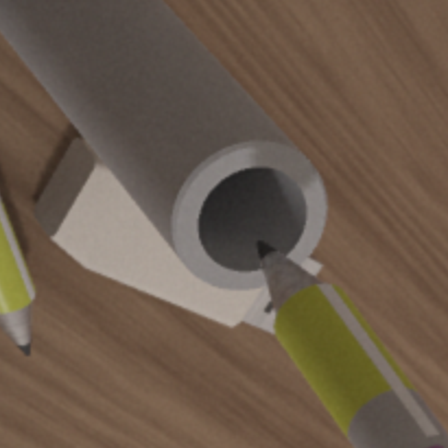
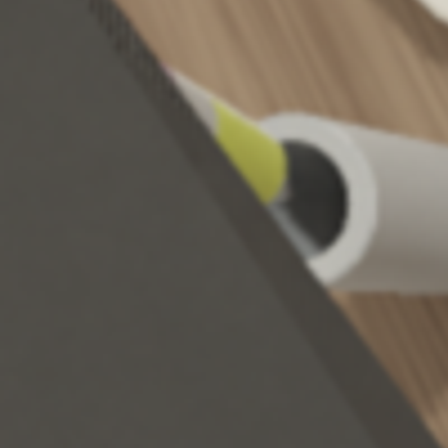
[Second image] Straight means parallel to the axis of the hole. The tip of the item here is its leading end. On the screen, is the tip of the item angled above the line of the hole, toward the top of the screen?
No
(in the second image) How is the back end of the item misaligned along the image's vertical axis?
Tilted up
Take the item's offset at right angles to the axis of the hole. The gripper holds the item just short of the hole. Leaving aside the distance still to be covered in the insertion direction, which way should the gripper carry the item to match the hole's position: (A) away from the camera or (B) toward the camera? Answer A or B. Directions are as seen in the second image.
A
